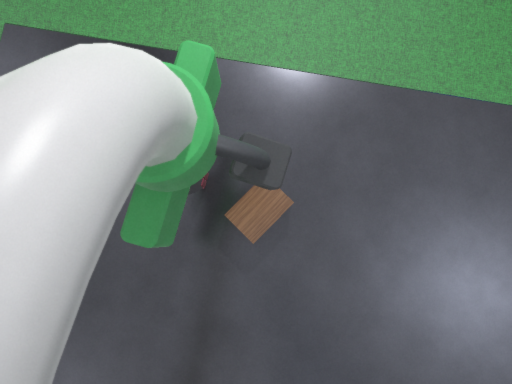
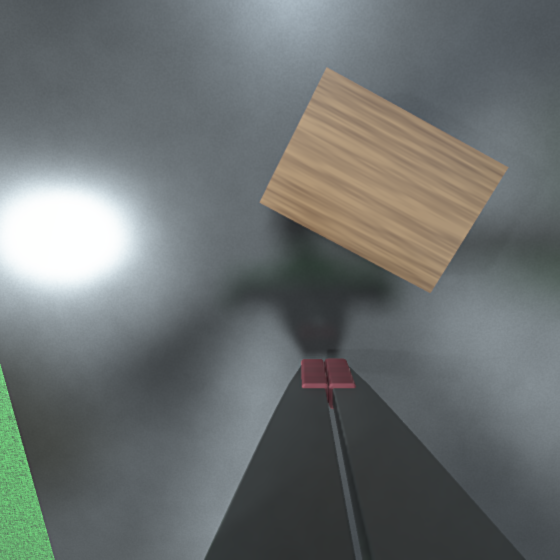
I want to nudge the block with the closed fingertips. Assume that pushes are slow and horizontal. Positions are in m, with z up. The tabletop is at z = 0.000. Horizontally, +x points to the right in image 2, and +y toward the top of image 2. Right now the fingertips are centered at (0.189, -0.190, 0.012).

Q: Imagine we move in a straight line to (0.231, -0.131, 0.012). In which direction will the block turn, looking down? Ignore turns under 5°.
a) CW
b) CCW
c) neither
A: b
